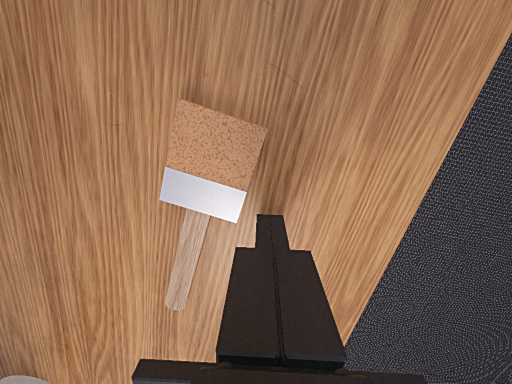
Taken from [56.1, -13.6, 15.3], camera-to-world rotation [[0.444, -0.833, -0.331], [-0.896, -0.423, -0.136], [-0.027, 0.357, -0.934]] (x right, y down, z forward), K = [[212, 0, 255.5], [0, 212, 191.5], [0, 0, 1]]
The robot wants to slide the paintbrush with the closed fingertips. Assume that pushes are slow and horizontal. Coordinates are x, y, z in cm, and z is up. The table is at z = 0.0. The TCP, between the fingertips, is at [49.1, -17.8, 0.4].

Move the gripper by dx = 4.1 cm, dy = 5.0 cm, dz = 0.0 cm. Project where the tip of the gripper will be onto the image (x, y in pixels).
[232, 146]

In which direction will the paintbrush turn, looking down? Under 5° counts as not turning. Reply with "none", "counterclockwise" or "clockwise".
counterclockwise

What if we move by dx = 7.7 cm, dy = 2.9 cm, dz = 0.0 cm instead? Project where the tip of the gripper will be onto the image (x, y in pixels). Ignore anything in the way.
[284, 109]

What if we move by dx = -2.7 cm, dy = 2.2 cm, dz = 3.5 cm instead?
[222, 264]
